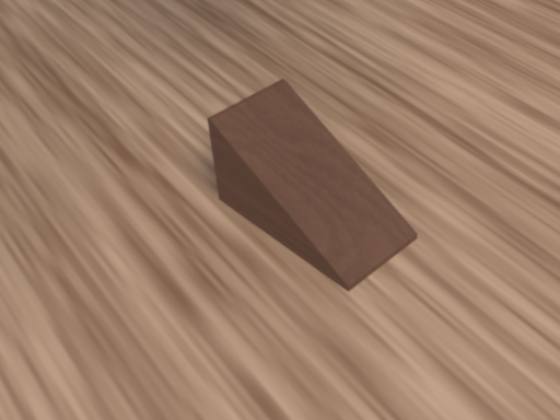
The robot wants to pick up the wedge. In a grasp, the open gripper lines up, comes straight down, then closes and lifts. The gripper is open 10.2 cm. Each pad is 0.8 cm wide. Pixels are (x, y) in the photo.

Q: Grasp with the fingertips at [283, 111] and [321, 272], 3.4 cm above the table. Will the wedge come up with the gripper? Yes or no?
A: No
